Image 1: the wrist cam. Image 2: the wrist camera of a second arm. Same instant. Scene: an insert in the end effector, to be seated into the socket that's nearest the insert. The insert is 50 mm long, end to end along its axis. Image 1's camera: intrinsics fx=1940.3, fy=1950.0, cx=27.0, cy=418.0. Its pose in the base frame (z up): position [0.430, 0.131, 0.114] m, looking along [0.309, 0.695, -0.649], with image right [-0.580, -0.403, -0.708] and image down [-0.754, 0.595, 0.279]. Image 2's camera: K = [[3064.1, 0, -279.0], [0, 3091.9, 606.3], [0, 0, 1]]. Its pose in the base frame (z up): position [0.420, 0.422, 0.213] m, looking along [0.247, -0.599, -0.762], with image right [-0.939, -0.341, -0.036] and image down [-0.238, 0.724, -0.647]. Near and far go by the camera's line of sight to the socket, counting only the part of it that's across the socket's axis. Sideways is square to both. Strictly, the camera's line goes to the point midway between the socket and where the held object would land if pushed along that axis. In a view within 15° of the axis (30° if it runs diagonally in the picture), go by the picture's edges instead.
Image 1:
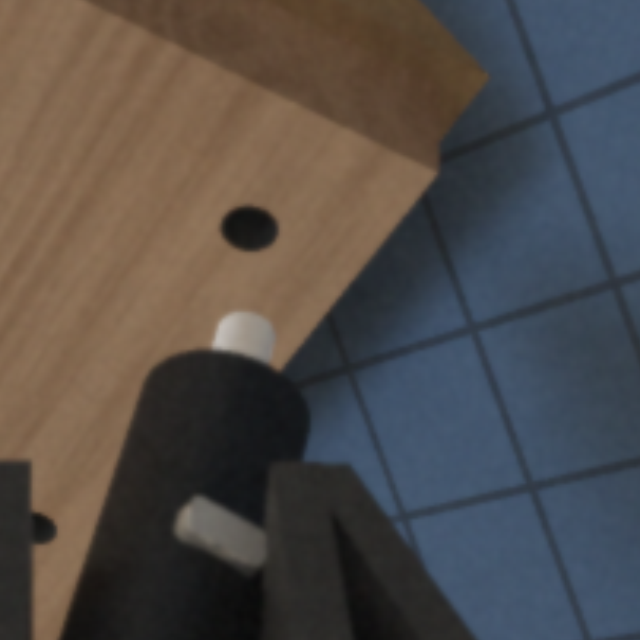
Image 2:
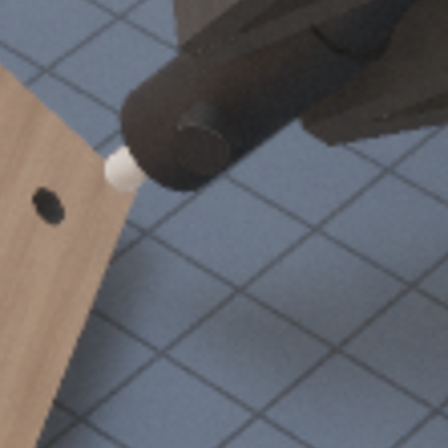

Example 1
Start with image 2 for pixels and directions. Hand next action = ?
Tilt the insert's back end 3° down in the image and 6° away from the camera, pivoting on its tip. Move the insert 1.3 mm up in the image. Then guide it straight in.
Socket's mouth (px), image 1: [249, 229]
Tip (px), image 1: [247, 332]
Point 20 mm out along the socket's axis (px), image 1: [220, 437]
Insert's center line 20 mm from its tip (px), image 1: [180, 565]
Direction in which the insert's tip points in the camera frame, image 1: [0.27, -0.70, 0.66]
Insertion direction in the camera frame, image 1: [0.17, -0.70, 0.70]
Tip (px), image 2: [120, 175]
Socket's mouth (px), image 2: [48, 206]
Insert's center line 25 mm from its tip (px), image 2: [291, 43]
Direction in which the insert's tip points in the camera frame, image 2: [-0.49, 0.34, 0.80]
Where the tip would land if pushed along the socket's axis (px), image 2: [55, 218]
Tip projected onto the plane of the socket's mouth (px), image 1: [259, 241]
